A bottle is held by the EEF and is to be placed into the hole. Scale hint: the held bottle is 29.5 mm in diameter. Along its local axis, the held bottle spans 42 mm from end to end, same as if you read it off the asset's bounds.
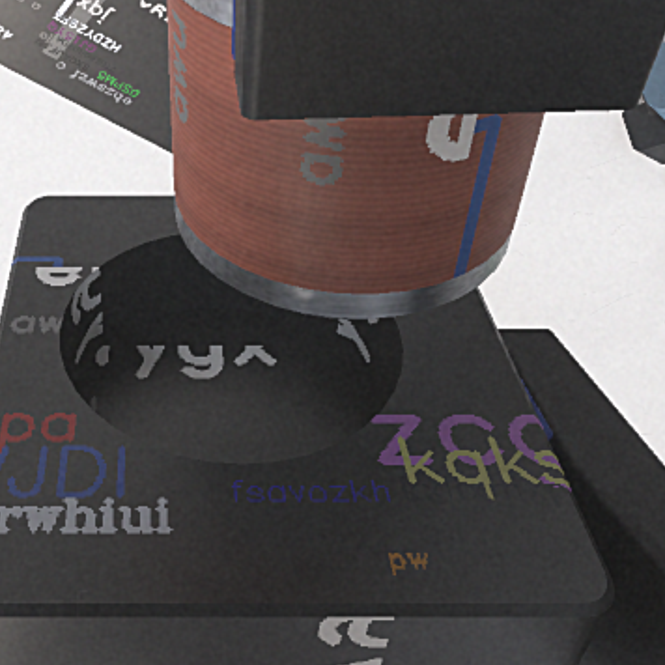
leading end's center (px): (336, 223)
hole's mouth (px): (229, 329)
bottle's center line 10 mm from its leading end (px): (346, 129)
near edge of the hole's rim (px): (207, 461)
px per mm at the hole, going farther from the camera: 6.4
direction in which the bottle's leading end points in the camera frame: [0.04, 0.77, 0.63]

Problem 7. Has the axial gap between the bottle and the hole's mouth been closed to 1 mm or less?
no
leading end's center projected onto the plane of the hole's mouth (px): (318, 344)
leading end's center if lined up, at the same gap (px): (237, 209)
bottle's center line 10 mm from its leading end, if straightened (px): (350, 126)

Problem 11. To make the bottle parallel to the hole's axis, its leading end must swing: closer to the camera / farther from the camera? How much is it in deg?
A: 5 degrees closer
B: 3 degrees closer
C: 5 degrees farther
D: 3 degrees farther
B

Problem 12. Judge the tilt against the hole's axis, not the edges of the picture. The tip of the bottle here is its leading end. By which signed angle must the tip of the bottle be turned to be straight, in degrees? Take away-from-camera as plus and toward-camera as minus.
-3°

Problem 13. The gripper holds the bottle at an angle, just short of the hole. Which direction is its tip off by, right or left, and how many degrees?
Right, 2 degrees

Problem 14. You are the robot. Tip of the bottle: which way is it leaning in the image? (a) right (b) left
a
